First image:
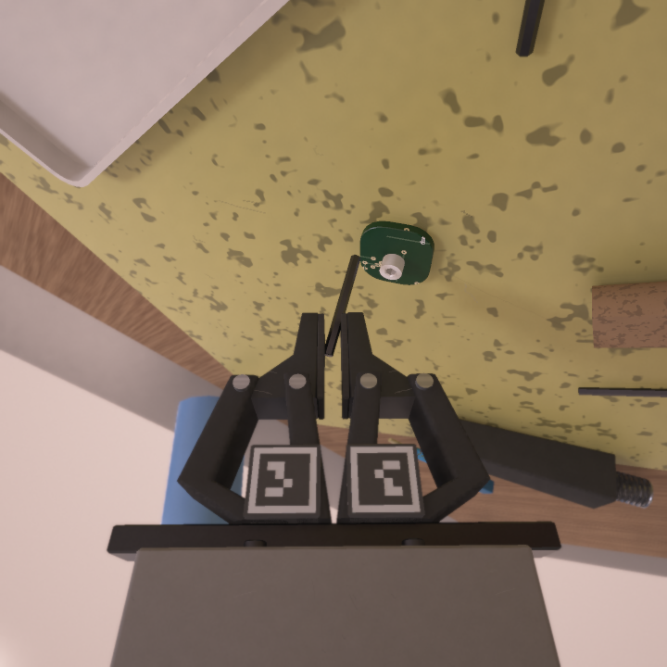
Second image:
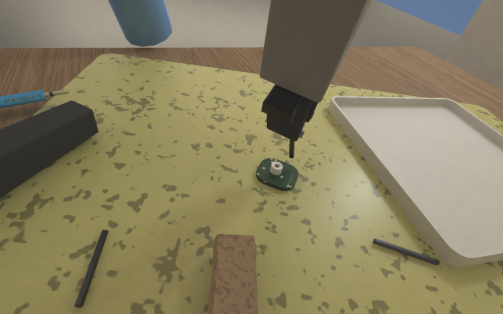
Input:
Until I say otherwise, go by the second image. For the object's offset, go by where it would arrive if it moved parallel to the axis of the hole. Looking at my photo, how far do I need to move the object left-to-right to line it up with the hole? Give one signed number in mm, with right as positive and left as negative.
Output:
-7.7 mm
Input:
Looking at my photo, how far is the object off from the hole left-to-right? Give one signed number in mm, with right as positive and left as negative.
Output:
+7.7 mm
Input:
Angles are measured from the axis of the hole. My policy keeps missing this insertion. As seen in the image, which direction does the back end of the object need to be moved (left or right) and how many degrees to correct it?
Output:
Right, 12.7 degrees
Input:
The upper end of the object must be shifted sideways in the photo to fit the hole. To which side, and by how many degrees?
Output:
Right, 12.7°
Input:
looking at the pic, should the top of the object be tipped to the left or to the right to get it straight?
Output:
right
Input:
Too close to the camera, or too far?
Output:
Too far.
